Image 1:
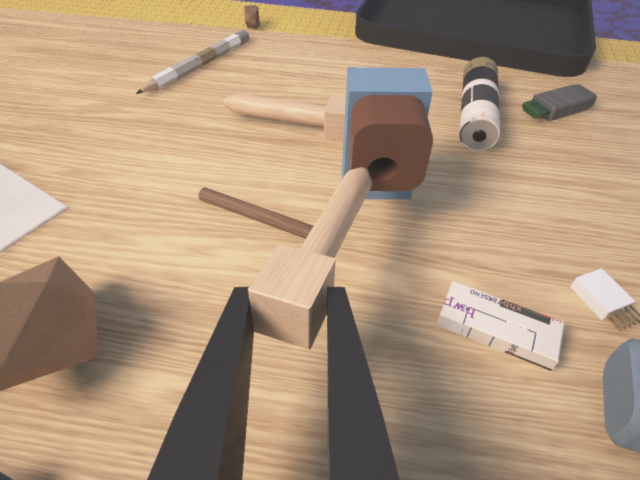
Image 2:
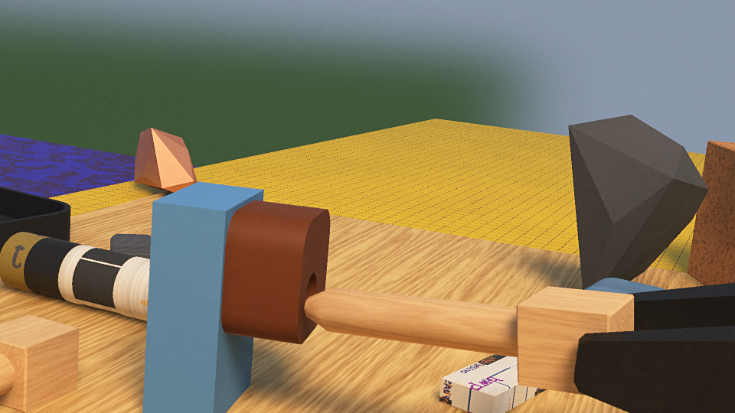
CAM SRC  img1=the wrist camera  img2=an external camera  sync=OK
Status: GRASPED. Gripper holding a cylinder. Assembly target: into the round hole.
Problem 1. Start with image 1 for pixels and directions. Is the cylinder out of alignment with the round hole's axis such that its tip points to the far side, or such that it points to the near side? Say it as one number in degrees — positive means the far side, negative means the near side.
11

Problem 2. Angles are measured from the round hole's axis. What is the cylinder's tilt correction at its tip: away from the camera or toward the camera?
The tip needs 11° toward the camera.

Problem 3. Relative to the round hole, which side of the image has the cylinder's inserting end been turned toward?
Right

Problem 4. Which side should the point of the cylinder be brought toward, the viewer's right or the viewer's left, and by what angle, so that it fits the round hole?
The viewer's left, 18°

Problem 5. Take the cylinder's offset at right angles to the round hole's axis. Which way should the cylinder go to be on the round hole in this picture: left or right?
right

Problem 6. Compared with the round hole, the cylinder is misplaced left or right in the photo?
Left
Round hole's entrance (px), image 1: [382, 169]
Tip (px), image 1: [362, 173]
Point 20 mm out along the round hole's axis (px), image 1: [387, 203]
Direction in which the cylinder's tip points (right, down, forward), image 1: [0.34, -0.59, 0.73]
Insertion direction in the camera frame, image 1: [0.00, -0.73, 0.68]
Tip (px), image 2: [310, 306]
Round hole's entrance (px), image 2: [310, 295]
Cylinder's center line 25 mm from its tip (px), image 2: [393, 317]
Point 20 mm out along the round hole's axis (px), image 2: [383, 305]
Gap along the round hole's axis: 2.0 mm
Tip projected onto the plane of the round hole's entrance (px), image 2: [302, 305]
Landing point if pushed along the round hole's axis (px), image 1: [362, 170]
